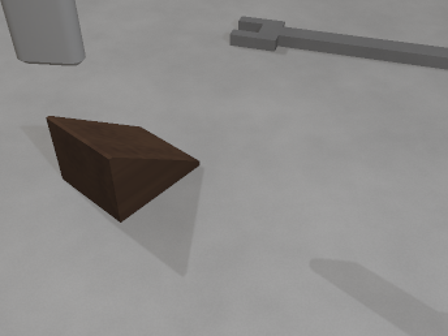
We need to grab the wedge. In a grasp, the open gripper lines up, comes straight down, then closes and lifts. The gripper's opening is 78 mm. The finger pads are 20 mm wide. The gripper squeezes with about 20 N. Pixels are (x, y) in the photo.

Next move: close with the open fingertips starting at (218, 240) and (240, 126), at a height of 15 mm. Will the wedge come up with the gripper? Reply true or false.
false
